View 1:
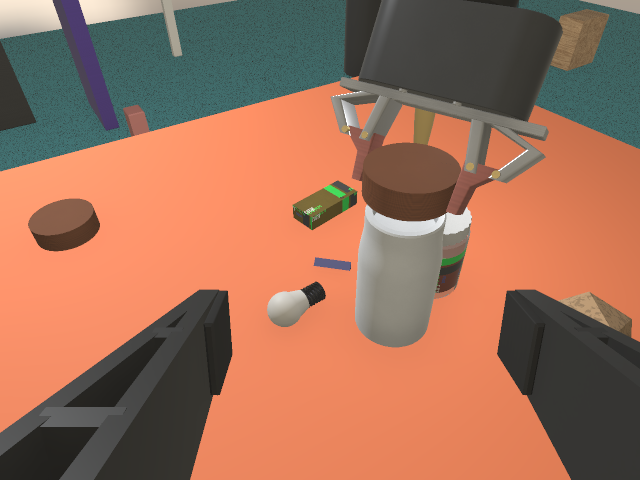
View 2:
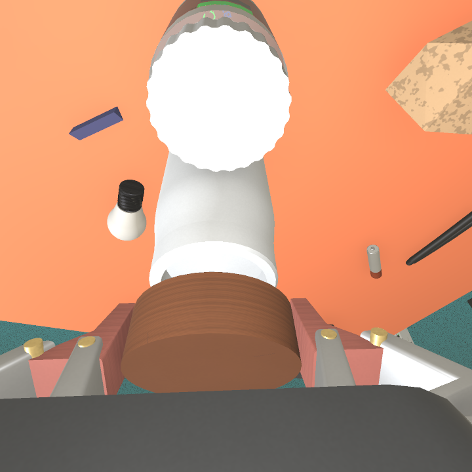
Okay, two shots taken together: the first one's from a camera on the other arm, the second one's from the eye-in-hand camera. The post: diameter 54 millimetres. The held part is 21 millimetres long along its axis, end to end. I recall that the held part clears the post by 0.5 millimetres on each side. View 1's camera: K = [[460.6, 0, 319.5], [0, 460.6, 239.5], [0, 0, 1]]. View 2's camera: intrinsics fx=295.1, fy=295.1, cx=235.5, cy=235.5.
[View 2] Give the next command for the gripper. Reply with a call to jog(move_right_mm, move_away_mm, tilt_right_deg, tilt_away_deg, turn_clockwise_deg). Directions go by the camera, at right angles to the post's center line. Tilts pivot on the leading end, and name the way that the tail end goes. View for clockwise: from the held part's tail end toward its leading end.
jog(0.0, 0.0, 0, 0, 0)
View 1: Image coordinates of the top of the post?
[405, 211]
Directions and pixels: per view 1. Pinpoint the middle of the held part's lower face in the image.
[407, 193]
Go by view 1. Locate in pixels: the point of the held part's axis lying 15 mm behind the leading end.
[410, 173]
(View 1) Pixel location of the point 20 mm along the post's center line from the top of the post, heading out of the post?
[408, 186]
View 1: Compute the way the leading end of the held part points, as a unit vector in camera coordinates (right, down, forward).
[0.02, 0.76, 0.65]
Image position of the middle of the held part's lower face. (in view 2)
[214, 317]
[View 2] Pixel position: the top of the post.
[214, 286]
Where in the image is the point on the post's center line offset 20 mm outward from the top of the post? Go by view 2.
[213, 331]
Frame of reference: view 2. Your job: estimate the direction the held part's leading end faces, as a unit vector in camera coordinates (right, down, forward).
[-0.03, -0.72, 0.69]
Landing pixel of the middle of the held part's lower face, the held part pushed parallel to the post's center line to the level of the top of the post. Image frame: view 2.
[214, 286]
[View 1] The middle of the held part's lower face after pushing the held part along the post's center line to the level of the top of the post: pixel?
[405, 211]
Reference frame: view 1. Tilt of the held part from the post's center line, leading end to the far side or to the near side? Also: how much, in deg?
0°
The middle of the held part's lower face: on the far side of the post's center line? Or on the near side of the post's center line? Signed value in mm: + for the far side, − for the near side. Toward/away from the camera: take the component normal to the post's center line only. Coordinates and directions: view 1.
0
